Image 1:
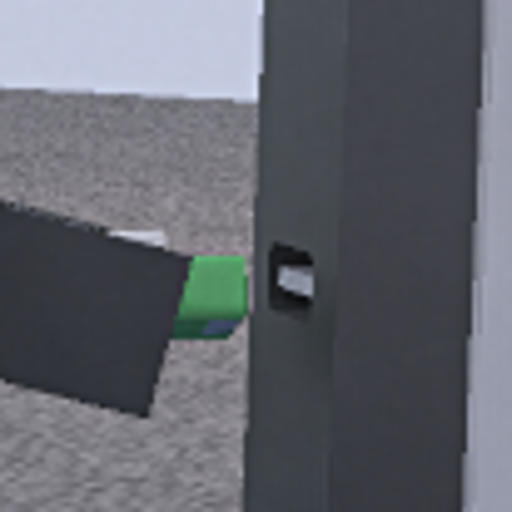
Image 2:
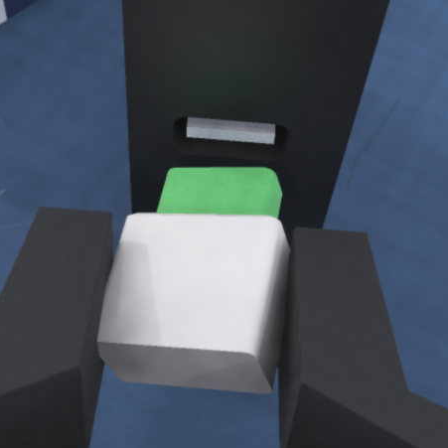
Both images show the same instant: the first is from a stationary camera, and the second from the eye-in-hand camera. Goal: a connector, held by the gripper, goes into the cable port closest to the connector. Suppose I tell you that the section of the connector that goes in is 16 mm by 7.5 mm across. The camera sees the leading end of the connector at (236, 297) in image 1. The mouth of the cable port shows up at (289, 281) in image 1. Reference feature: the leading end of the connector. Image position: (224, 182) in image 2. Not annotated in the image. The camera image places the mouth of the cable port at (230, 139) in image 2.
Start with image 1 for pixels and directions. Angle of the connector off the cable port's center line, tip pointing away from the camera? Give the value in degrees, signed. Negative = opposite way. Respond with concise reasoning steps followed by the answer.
Tip at (236, 297)
10 mm back along its center line: (152, 298)
If it were straight, that would be at (154, 296)
The difference has a component of 3.3 px away from the camera
At about 2.44 px/mm, that's 3.3 / 2.44 = 1.4 mm
Its tail end leans asin(1.4 / 10) = 8° that way, so its tip points towards the camera
Answer: -8
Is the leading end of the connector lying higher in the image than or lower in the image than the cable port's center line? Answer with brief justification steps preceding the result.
Tip at (236, 297), cable port at (289, 281)
Gap along the axis ≈ 6.3 mm
Pushed straight in, it lands at (288, 298)
Its miss has a component of 16.8 px down in the image
Scale that way ≈ 8.48 px/mm
Offset = 16.8 / 8.48 = 2.0 mm
Answer: Lower
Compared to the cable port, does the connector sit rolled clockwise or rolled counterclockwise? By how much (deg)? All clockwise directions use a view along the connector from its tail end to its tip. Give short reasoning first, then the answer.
Across its tip, its midline runs from (235, 266) to (238, 329)
Matched to the cable port, that would run from (236, 266) to (236, 329)
So it's rolled about 18° counterclockwise
Answer: 18 deg counterclockwise
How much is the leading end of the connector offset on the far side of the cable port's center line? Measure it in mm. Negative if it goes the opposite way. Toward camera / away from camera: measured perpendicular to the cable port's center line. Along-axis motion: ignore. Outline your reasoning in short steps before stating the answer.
Image 1: tip at (236, 297), cable port at (289, 281)
Image 2: tip at (224, 182), cable port at (230, 139)
Let g be the gap along the axis, d the offset away from image 1's camera, and s the offset downward in image 1
s ≈ 2.0 mm
In image 1 it looks 6.2 mm out along the axis: 0.95 g + 0.31 d = 6.2
In image 2 it looks -0.4 mm across the axis (right is positive): -1.0 d + 0.07 s = -0.4
Solving: g = 6.4 mm, d = 0.5 mm
Answer: 0.5
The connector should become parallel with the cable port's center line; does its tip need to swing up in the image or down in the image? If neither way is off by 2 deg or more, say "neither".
neither
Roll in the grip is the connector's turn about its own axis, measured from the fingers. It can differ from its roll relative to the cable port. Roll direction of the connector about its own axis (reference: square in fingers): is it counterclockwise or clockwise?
Counterclockwise
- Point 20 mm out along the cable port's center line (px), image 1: (125, 279)
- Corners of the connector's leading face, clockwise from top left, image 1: (246, 252), (249, 315), (227, 342), (224, 280)
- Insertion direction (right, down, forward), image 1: [0.97, 0.03, 0.23]
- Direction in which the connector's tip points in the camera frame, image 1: [0.99, 0.00, 0.10]
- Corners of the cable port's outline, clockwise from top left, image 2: (173, 115), (291, 125), (284, 161), (172, 152)
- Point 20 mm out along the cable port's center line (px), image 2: (223, 256)
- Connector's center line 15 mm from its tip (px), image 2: (204, 272)
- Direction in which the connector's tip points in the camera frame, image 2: [0.19, -0.82, 0.54]
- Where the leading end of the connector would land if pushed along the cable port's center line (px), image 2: (227, 148)
